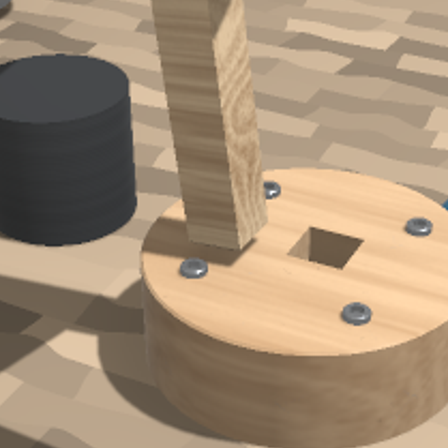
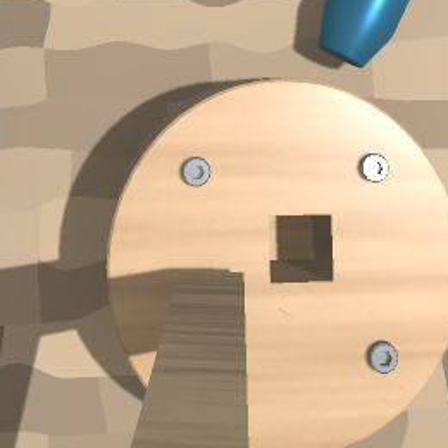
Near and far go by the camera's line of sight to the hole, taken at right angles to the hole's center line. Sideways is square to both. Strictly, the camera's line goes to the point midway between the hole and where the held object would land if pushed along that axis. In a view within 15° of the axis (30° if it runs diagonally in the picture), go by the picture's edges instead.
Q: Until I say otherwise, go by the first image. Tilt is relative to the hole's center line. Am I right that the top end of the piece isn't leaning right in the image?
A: Yes
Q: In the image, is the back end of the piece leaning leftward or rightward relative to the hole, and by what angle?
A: Leftward, 6°
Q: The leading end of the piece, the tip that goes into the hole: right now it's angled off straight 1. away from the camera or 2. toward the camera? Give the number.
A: 2
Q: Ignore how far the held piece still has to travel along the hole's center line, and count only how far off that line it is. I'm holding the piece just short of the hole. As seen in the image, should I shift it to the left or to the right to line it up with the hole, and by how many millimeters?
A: To the right, 15 mm
